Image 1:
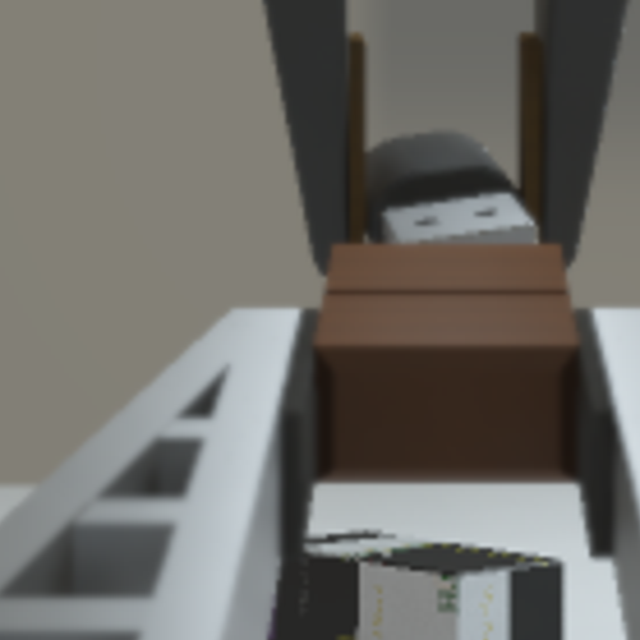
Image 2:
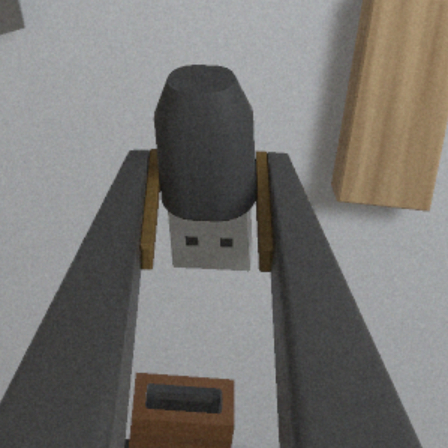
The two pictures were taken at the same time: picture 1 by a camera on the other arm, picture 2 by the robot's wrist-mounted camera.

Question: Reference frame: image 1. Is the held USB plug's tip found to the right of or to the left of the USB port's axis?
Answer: right
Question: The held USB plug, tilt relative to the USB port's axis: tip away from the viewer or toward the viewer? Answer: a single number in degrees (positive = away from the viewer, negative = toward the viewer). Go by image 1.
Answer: +1
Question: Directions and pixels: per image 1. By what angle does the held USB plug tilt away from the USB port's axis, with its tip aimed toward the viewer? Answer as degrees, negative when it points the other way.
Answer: -1
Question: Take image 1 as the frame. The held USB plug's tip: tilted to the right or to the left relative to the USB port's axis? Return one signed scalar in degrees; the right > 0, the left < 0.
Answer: +9
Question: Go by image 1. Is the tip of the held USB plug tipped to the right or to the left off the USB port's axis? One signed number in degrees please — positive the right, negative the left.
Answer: +9
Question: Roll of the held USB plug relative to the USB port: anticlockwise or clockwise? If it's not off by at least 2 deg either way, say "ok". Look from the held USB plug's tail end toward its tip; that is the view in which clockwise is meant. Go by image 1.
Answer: clockwise
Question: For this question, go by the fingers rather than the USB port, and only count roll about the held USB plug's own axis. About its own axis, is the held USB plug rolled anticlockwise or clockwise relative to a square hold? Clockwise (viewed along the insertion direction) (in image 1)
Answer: clockwise
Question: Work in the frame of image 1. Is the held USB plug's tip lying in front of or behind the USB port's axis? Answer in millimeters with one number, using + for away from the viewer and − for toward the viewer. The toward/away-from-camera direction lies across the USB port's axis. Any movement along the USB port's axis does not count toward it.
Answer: +3.5
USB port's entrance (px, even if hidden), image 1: (446, 304)
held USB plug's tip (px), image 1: (470, 259)
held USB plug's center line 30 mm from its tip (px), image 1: (420, 180)
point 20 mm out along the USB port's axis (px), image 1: (446, 239)
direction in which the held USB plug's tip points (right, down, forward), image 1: [0.15, 0.18, -0.97]
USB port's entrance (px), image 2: (184, 398)
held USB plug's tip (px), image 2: (213, 259)
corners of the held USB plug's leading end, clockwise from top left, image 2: (177, 247), (252, 251), (250, 272), (172, 268)
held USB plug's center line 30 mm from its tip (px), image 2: (202, 98)
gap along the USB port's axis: 27.0 mm
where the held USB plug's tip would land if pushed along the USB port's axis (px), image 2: (196, 381)
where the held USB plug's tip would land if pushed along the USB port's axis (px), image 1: (473, 350)
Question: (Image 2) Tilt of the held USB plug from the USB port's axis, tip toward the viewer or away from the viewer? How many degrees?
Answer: away, 1 deg
